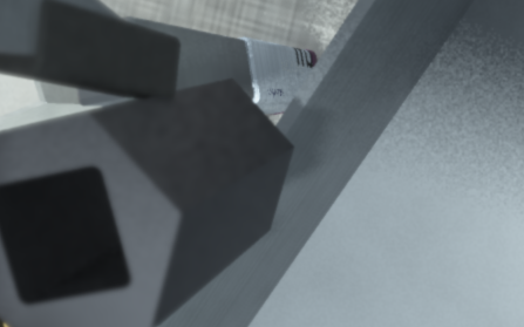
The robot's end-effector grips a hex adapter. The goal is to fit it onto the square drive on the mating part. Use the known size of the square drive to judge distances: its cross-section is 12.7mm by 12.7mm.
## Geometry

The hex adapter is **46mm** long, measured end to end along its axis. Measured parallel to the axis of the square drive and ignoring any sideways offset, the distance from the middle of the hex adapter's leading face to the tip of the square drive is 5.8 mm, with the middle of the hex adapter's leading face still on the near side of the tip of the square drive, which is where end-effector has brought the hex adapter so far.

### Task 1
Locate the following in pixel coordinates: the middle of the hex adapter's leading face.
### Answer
x=210, y=163

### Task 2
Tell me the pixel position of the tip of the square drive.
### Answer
x=102, y=61

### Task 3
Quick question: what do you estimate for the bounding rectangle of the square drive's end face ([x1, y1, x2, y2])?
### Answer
[68, 21, 137, 99]

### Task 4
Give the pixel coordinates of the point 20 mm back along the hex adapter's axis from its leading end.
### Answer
x=157, y=189

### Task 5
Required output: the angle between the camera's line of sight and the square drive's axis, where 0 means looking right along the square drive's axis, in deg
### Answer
33

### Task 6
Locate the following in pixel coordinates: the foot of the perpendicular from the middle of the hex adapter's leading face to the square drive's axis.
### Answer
x=81, y=58

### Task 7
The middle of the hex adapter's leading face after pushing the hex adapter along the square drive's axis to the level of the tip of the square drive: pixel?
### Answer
x=226, y=161

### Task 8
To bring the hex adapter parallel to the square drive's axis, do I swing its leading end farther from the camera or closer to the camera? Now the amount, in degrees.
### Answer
7° closer

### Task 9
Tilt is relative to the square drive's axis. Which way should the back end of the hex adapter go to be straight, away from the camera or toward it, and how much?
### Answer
Away from the camera, 7 degrees.

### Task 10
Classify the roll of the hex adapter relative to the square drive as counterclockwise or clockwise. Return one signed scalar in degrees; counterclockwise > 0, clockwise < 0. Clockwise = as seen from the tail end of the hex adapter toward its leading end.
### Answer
+2

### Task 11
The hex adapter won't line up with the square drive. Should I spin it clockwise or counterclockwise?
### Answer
Spin it 2° clockwise.

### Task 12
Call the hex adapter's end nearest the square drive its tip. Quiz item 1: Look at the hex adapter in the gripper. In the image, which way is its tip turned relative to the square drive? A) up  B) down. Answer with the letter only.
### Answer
A

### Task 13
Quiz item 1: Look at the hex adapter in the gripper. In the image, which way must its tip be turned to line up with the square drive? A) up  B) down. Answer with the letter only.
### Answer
B

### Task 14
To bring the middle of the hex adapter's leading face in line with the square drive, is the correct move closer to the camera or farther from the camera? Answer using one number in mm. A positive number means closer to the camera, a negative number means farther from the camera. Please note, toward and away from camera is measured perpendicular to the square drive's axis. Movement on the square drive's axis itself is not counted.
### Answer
-22
